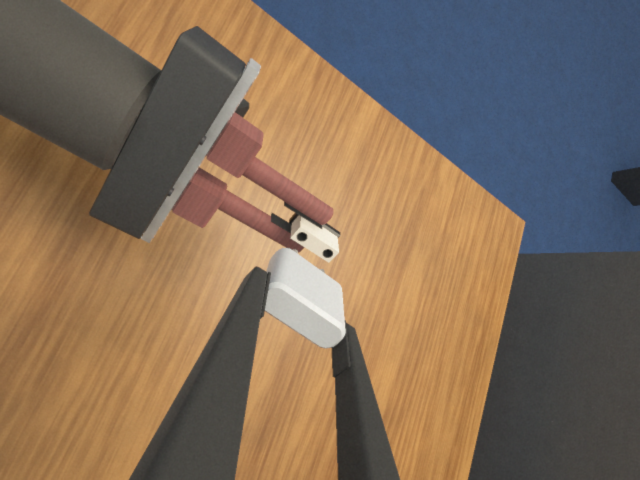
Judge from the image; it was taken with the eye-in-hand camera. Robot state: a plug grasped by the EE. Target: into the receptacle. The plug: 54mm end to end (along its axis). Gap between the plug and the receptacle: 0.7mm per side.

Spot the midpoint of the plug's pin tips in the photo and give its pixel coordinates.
(307, 262)

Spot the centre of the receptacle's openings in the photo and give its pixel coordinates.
(315, 245)

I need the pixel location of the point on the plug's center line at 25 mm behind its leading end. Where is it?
(305, 284)

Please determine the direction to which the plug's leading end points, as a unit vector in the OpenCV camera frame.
[0.01, -0.38, 0.92]

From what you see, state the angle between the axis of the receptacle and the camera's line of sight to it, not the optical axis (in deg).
33

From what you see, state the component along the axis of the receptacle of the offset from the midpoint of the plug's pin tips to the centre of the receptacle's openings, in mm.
13.1

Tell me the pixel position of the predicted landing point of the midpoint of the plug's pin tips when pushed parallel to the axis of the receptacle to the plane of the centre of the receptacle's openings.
(308, 249)

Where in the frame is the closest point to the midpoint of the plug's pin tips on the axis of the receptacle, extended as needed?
(315, 258)

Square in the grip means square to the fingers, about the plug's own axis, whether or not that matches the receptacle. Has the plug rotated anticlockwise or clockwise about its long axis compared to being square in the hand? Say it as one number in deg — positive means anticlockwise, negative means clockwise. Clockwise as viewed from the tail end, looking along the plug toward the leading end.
2

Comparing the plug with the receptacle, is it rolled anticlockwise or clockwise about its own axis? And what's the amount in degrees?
0°

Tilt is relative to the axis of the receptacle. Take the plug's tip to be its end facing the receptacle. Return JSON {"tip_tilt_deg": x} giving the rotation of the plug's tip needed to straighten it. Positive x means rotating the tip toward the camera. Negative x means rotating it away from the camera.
{"tip_tilt_deg": 10}

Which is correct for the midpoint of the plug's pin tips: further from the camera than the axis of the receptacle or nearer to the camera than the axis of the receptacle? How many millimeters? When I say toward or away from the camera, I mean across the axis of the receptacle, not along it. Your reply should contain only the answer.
2.7 mm further

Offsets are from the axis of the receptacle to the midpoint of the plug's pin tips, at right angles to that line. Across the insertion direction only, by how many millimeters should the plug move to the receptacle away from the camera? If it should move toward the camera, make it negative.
-2.7 mm

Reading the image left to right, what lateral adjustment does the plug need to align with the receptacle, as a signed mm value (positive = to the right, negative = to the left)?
+4.1 mm

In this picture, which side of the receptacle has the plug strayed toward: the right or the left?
It has strayed toward the left.

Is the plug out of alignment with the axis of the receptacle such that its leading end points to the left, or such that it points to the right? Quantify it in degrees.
2° right

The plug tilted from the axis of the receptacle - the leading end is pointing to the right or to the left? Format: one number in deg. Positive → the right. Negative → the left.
2
